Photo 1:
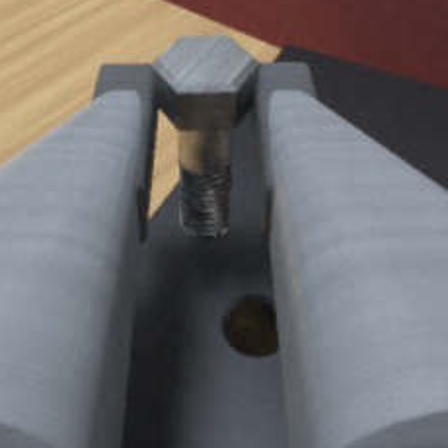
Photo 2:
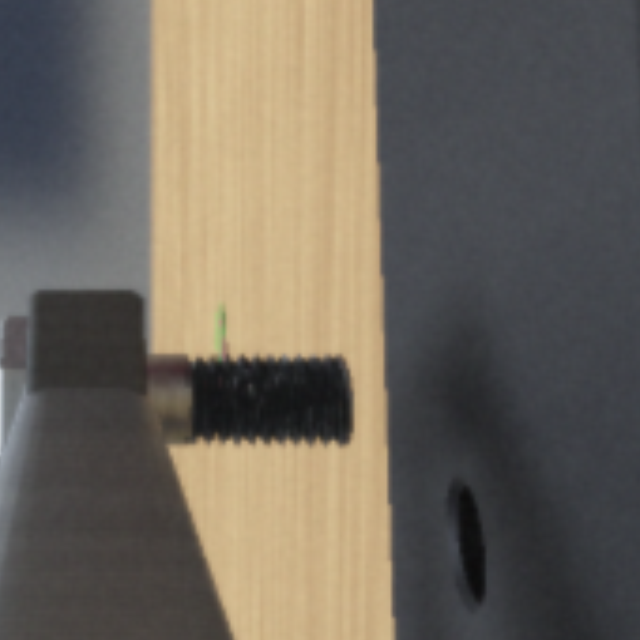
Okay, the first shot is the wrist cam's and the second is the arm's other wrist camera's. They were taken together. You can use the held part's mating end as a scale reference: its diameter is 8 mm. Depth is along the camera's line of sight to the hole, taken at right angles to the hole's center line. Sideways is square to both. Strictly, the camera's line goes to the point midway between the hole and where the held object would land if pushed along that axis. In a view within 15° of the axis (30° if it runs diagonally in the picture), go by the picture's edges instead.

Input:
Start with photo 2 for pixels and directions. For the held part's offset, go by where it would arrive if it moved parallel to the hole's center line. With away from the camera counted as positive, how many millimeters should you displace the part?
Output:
-10 mm
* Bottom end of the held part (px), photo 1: (205, 220)
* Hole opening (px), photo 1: (255, 324)
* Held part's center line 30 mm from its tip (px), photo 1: (205, 63)
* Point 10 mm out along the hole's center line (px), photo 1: (258, 279)
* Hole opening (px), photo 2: (465, 543)
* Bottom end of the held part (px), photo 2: (345, 399)
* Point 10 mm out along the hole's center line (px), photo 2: (335, 542)
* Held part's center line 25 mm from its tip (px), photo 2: (62, 399)
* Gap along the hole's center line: 6 mm
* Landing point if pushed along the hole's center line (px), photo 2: (415, 400)
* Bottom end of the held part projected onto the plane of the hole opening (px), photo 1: (205, 247)
